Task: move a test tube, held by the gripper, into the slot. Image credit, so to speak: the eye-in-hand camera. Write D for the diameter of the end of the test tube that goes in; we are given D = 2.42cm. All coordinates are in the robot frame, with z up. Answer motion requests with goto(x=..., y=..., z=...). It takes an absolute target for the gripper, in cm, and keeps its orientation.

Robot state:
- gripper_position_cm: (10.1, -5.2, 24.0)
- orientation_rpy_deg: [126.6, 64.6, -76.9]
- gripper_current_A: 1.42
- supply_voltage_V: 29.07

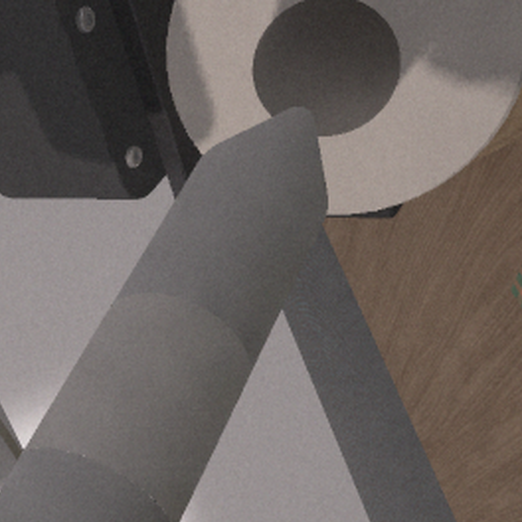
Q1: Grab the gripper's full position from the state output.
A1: (10.1, -5.2, 24.0)
